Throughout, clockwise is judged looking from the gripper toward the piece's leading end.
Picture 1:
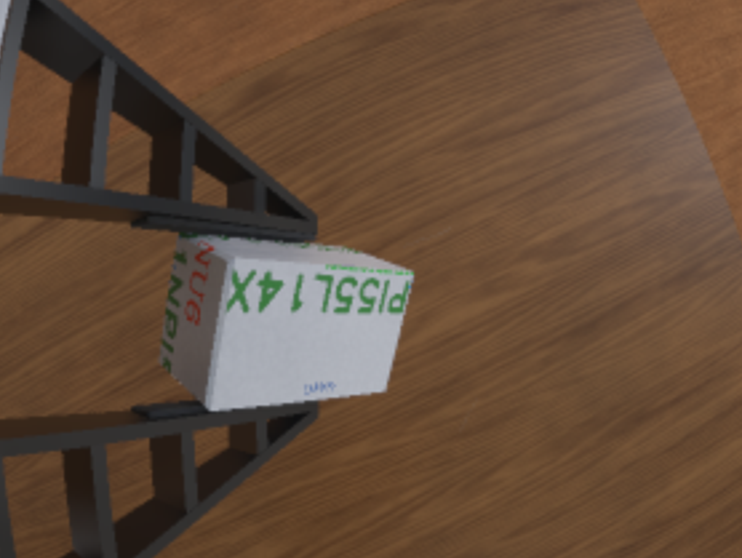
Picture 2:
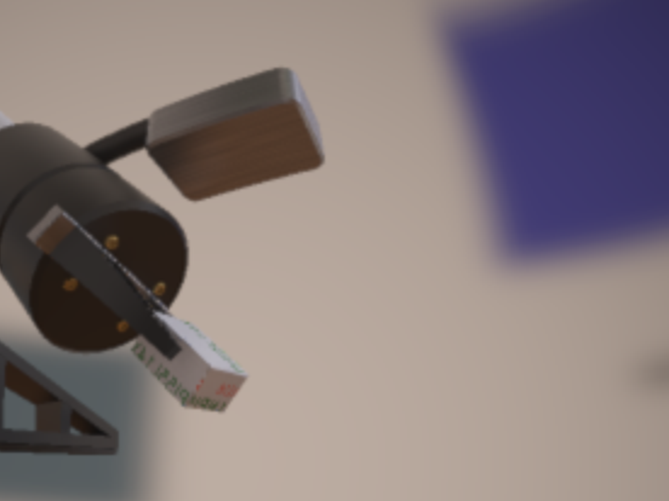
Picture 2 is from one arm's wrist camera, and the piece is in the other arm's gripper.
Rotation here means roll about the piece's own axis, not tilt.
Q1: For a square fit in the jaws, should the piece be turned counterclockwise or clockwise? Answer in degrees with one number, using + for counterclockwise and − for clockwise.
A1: 18.6
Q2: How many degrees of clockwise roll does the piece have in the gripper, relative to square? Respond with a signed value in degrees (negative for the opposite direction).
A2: 18.6
